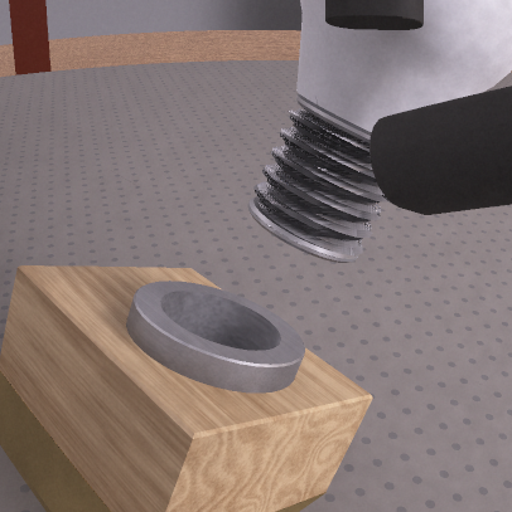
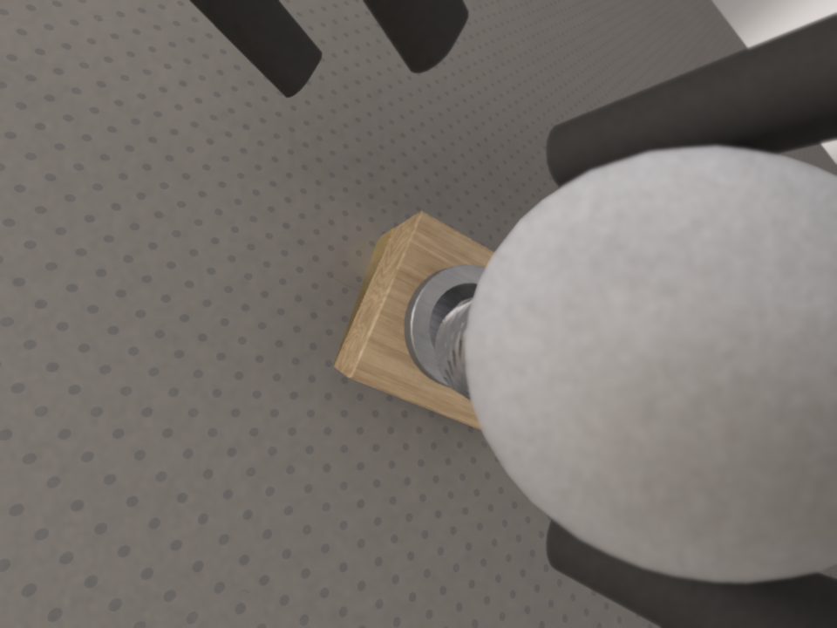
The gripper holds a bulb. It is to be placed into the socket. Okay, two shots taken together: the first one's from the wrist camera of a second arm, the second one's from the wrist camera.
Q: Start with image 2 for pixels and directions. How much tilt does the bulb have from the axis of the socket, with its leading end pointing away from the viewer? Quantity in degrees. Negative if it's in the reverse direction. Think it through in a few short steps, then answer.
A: If it were straight, the bulb would be seen about 30° from end-on
It's seen about 22° from end-on
Its back end leans 30 - 22 = 8° toward the viewer, so its leading end points away from the viewer
Answer: 8
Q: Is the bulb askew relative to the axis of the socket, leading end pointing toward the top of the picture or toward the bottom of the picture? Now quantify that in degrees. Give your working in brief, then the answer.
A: Leading end at (482, 348)
50 mm back along its center line: (629, 353)
If it were straight, that would be at (666, 377)
The difference has a component of 20.6 px toward the top of the picture
At about 7.57 px/mm, that's 20.6 / 7.57 = 2.7 mm
Its back end leans asin(2.7 / 50) = 3° that way, so its leading end points toward the bottom of the picture
Answer: 3° down
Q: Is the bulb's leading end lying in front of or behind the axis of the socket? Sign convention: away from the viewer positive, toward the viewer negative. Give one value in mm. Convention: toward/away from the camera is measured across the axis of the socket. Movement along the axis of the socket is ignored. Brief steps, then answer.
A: Image 2: leading end at (482, 348), socket at (470, 327)
Image 1: leading end at (302, 231), socket at (221, 318)
Let g be the gap along the axis, d the offset away from image 2's camera, and s the offset downward in image 2
s ≈ 5.4 mm
In image 2 it looks 3.3 mm out along the axis: 0.46 g + 0.88 d - 0.04 s = 3.3
In image 1 it looks 22.3 mm out along the axis: 0.94 g + 0.14 d + 0.32 s = 22.3
Solving: g = 23.1 mm, d = -8.1 mm
Answer: -8.1
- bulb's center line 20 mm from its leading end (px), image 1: (344, 145)
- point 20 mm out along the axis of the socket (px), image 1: (251, 232)
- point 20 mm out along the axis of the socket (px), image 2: (506, 329)
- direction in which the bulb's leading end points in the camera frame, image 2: [-0.23, 0.07, 0.97]
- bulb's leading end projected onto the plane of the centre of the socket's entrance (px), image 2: (444, 342)
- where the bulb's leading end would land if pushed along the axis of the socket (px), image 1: (264, 331)
